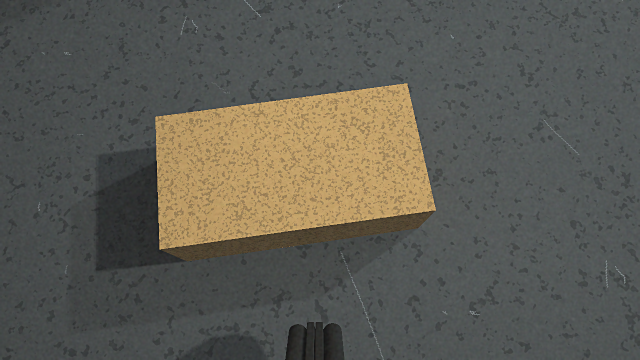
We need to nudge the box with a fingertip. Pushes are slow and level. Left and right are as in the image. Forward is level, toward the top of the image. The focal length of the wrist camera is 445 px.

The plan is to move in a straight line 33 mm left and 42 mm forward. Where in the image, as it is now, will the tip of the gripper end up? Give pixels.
(212, 216)

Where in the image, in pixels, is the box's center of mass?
(293, 175)

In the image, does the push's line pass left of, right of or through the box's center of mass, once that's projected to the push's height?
Left of it

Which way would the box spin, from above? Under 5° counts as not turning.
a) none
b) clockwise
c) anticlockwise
b

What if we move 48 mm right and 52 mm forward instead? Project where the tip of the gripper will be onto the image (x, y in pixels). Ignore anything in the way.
(465, 184)
